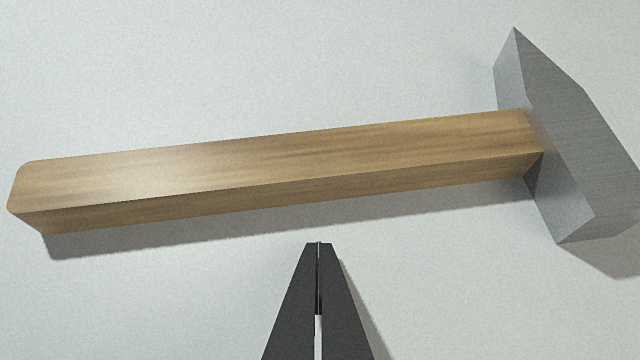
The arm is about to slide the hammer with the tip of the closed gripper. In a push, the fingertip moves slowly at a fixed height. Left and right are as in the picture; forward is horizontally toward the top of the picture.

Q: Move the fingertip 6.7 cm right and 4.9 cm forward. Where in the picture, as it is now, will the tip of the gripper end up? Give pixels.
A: (447, 159)

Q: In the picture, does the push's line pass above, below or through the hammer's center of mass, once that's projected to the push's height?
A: Above it

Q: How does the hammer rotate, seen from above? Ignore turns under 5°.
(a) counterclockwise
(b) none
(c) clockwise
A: c

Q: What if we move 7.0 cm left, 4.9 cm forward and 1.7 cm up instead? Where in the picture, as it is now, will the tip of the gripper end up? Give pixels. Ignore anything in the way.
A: (173, 138)
